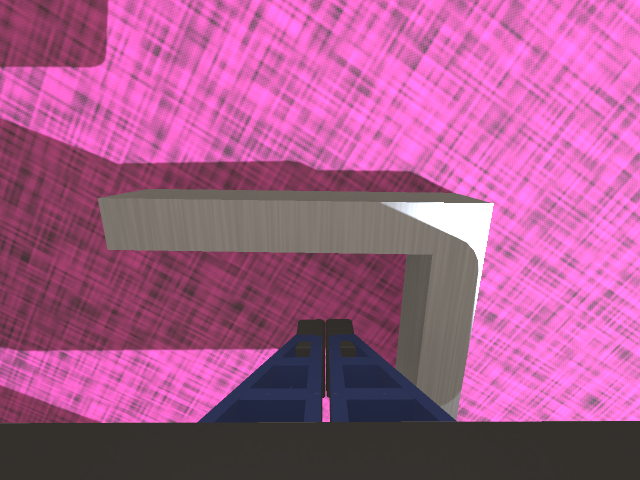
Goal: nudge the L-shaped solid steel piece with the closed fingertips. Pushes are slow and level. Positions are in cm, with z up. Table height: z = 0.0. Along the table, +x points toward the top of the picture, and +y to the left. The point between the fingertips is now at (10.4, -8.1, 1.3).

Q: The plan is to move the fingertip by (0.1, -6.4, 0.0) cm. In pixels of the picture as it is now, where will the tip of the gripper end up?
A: (496, 340)

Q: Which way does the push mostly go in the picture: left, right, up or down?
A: right

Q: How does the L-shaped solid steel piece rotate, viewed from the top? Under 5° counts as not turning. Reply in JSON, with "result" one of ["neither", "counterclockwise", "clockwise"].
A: {"result": "counterclockwise"}

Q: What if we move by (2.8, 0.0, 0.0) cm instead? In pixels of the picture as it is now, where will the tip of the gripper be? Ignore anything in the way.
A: (325, 274)
